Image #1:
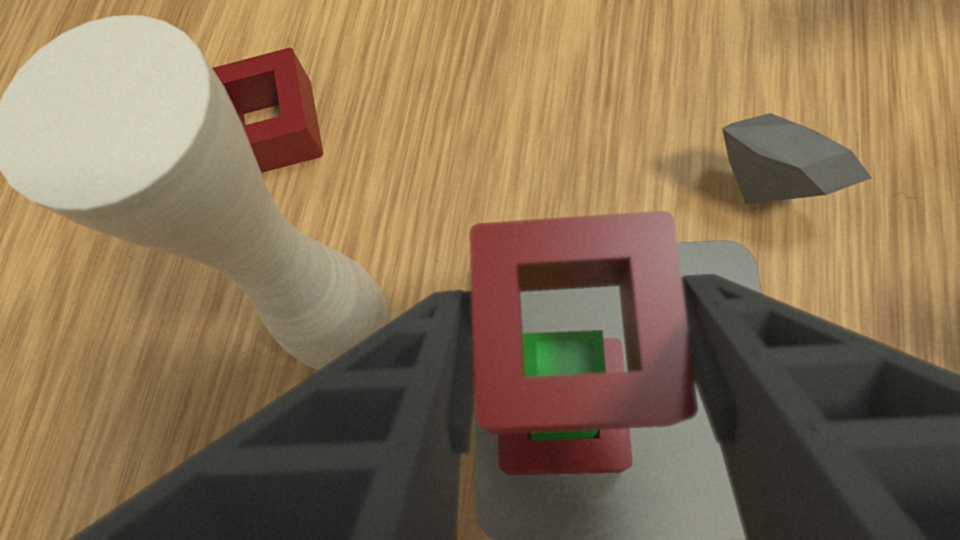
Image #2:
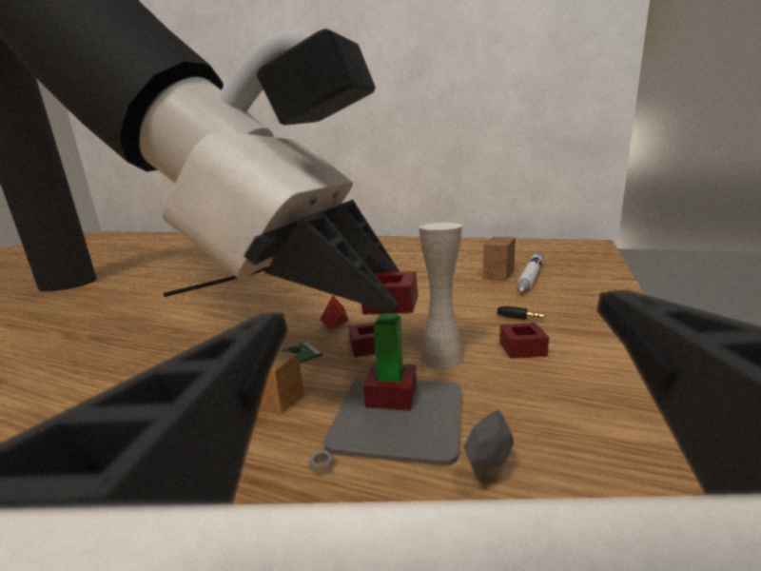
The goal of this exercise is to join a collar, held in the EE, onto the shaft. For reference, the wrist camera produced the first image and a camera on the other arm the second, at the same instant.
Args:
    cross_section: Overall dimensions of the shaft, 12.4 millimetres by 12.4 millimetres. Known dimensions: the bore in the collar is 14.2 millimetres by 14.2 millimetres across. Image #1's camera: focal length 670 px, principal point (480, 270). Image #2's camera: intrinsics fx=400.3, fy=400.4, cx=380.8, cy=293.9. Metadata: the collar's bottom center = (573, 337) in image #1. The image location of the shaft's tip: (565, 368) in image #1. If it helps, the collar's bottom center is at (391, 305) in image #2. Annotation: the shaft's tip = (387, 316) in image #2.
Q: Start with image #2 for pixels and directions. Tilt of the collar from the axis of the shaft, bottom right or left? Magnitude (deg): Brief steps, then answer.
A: Bottom at (391, 305)
10 mm back along its center line: (389, 286)
If it were straight, that would be at (390, 286)
The difference has a component of 1.1 px left
At about 1.94 px/mm, that's 1.1 / 1.94 = 0.6 mm
Its rear end leans asin(0.6 / 10) = 3° that way, so its bottom points right
Answer: Right, 3°

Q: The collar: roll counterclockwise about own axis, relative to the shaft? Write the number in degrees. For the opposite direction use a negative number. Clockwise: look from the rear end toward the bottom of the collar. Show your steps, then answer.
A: Across its bottom, its midline runs from (367, 306) to (416, 304)
Matched to the shaft, that would run from (367, 305) to (416, 304)
So it's rolled about 1° counterclockwise
Answer: +1

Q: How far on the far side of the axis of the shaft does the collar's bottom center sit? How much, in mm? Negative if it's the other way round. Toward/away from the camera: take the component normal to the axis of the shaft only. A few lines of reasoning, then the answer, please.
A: Bottom at (391, 305), shaft at (387, 316)
Gap along the axis ≈ 7.1 mm
Pushed straight on, it lands at (392, 317)
Its miss has a component of 1.2 px towards the camera
Scale that way ≈ 0.71 px/mm
Offset = 1.2 / 0.71 = 1.7 mm
Answer: -1.7
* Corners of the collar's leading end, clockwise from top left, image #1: (479, 256), (655, 245), (676, 426), (486, 434)
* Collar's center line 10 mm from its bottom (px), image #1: (576, 322)
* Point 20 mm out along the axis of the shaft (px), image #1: (568, 335)
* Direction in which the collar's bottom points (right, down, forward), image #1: [0.09, 0.28, 0.95]
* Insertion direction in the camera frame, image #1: [0.10, 0.34, 0.94]
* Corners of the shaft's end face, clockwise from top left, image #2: (381, 313), (396, 314), (393, 320), (377, 319)
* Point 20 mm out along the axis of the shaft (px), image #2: (385, 280)
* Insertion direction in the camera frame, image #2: [0.06, 0.95, 0.32]
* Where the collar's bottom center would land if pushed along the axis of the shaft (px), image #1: (571, 348)
